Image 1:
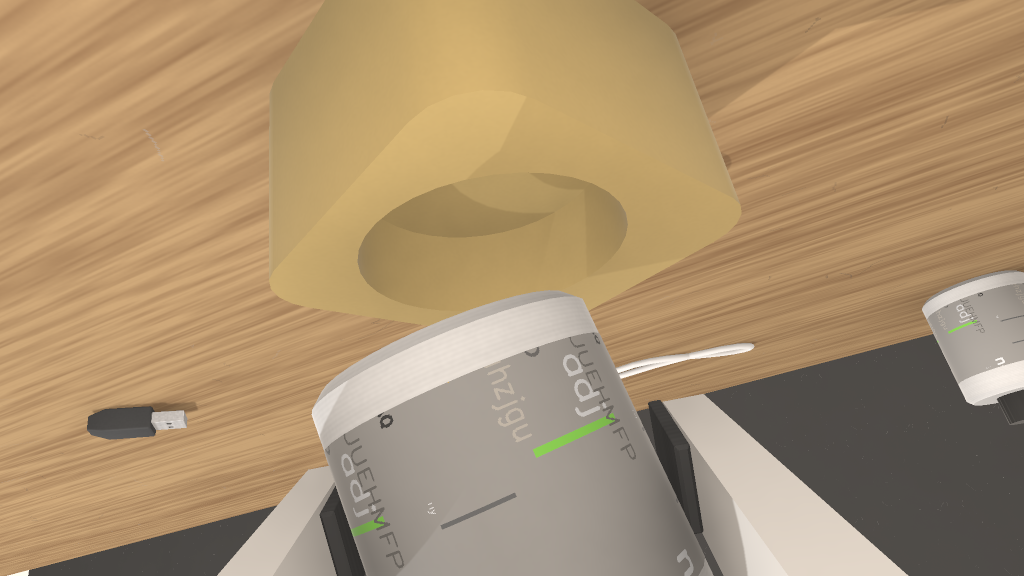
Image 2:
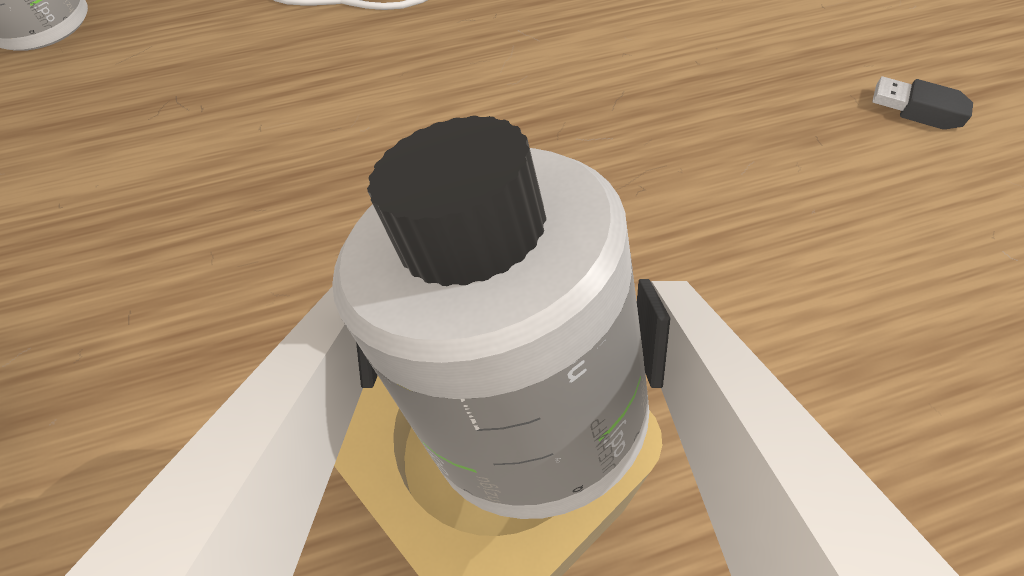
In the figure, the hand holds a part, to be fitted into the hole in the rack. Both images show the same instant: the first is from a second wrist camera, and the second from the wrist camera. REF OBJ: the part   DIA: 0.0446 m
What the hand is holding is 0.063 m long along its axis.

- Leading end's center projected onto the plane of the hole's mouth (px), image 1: (437, 258)
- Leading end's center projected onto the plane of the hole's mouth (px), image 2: (536, 441)
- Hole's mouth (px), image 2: (494, 429)
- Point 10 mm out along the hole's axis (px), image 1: (504, 307)
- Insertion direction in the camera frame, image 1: [-0.16, -0.89, 0.42]
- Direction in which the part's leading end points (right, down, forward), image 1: [-0.40, -0.89, 0.23]
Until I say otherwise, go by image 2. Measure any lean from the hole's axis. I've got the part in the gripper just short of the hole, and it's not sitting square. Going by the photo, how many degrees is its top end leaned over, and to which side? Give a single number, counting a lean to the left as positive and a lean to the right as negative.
13°
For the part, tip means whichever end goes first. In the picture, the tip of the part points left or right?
right
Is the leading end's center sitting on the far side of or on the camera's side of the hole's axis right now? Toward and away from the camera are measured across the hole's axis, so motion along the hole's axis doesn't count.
Camera's side
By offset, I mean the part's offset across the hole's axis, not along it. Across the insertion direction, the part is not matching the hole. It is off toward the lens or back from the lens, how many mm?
Toward the lens, 3 mm.
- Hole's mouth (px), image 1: (495, 254)
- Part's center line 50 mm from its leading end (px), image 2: (473, 237)
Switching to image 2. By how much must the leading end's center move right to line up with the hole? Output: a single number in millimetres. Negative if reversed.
-10
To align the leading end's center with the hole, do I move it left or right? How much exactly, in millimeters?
Left, 10 mm
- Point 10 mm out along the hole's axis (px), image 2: (493, 414)
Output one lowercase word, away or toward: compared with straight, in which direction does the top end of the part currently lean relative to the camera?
away
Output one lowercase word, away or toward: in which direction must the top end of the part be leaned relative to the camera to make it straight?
toward
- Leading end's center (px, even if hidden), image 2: (538, 415)
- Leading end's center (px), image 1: (449, 349)
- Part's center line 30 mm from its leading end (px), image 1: (525, 536)
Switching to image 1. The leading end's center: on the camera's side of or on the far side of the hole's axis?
Camera's side
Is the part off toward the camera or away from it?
toward
